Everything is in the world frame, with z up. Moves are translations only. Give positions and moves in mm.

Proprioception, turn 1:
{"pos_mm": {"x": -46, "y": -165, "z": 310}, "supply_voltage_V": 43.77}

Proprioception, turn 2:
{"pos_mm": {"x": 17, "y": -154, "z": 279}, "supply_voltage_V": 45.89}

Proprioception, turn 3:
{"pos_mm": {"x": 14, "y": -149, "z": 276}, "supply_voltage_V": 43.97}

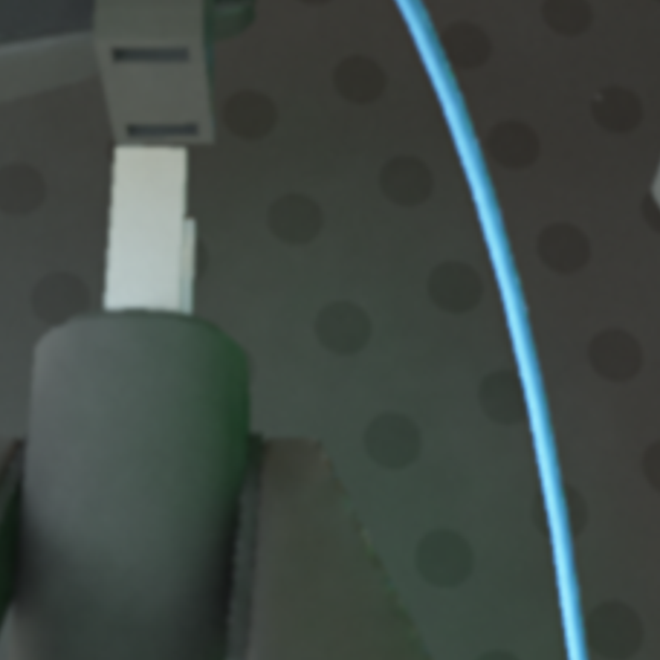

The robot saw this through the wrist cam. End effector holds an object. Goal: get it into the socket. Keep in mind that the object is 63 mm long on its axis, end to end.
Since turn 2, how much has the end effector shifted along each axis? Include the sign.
{"x": -3, "y": 5, "z": -3}

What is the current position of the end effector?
{"x": 14, "y": -149, "z": 276}

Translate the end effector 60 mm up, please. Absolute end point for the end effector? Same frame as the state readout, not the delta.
{"x": 14, "y": -149, "z": 336}
